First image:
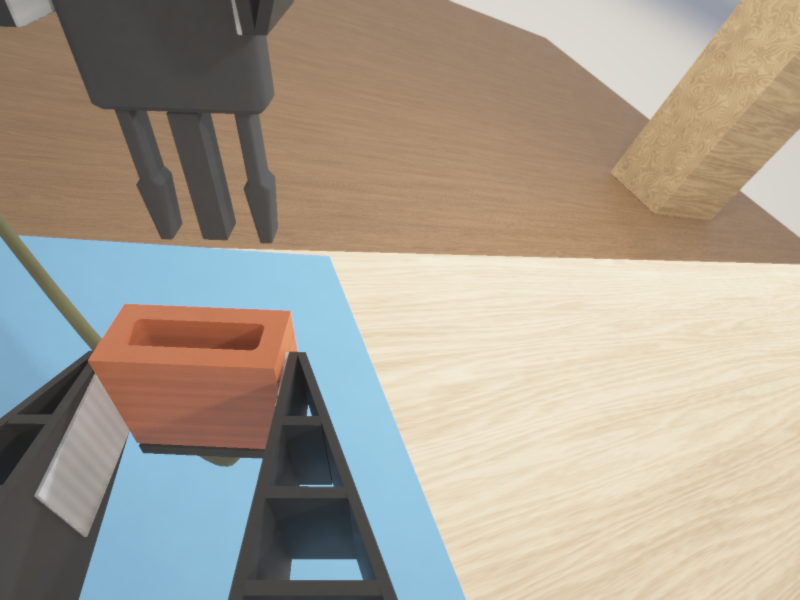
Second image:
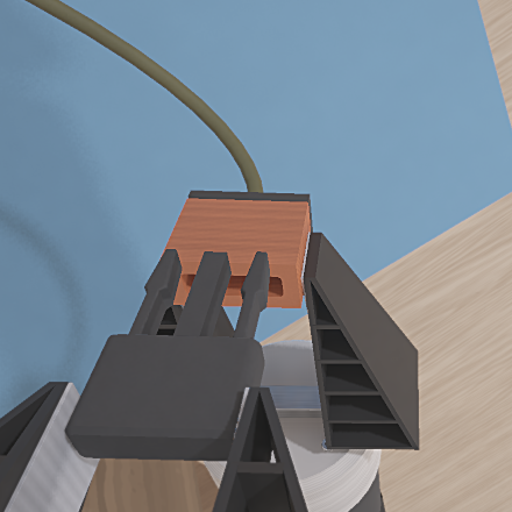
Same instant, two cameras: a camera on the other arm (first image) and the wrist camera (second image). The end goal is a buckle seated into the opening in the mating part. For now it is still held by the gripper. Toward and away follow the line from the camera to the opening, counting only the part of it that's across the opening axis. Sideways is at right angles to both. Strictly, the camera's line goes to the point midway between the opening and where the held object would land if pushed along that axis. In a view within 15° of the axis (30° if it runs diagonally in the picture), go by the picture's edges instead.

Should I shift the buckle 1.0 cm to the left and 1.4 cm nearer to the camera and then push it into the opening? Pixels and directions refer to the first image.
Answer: Yes. It's already straight, so go ahead.

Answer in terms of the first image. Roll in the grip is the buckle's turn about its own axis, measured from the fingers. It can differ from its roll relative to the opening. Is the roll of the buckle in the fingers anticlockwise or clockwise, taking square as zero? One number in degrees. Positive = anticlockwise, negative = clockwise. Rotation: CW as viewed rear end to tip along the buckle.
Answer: 0.0
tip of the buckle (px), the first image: (220, 232)
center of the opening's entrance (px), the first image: (194, 334)
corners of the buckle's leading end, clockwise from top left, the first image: (171, 222), (278, 226), (272, 243), (160, 239)
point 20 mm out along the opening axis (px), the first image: (163, 247)
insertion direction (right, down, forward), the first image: [-0.02, 0.74, 0.67]
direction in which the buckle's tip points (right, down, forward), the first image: [-0.02, 0.74, 0.67]
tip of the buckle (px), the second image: (218, 260)
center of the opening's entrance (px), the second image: (232, 285)
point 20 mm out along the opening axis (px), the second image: (215, 344)
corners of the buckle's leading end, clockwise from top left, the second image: (165, 248), (267, 251), (270, 272), (171, 269)
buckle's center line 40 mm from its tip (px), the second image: (167, 411)
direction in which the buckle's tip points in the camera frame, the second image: [0.01, -0.72, 0.69]
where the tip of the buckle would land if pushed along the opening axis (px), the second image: (229, 230)
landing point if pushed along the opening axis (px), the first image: (231, 275)
